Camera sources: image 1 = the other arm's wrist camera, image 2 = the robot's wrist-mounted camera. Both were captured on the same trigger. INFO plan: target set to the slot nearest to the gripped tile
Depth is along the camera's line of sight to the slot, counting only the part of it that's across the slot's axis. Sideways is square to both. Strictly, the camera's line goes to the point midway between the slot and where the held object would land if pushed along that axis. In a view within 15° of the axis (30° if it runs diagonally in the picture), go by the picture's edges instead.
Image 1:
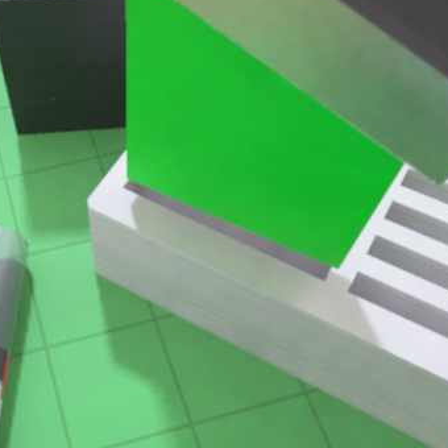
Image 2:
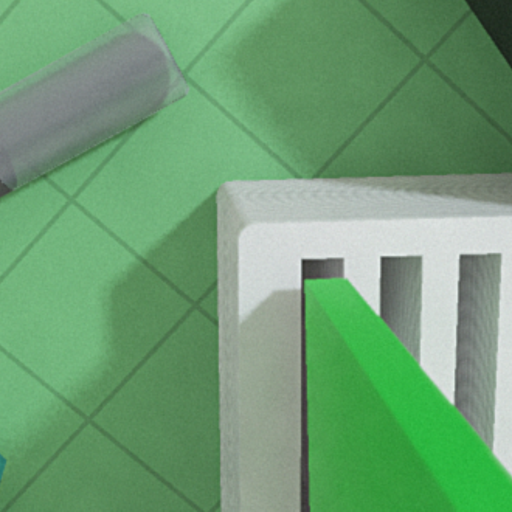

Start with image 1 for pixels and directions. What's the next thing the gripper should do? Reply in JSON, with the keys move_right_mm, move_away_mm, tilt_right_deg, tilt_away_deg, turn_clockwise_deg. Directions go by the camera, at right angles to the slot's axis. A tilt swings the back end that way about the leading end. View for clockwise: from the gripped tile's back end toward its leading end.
{"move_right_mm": -1.3, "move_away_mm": 0.4, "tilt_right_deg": 0, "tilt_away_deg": 0, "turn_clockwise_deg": 1}
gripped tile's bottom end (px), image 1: [232, 212]
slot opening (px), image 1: [224, 222]
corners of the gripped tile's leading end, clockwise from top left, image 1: [138, 162], [347, 249], [338, 270], [126, 178]
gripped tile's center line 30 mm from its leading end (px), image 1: [259, 113]
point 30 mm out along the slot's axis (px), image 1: [247, 129]
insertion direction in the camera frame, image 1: [0.03, 0.45, 0.89]
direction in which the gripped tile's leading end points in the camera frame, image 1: [0.03, 0.45, 0.89]
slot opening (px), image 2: [321, 425]
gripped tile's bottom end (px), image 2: [328, 450]
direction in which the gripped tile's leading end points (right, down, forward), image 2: [0.00, -0.15, 0.99]
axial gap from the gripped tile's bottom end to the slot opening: 4.8 mm
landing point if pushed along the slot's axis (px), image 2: [321, 433]
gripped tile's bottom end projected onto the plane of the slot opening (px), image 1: [229, 225]
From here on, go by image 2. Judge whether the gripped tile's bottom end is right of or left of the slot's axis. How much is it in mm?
left, 0.6 mm
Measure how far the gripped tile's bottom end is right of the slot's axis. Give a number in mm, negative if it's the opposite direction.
-0.6
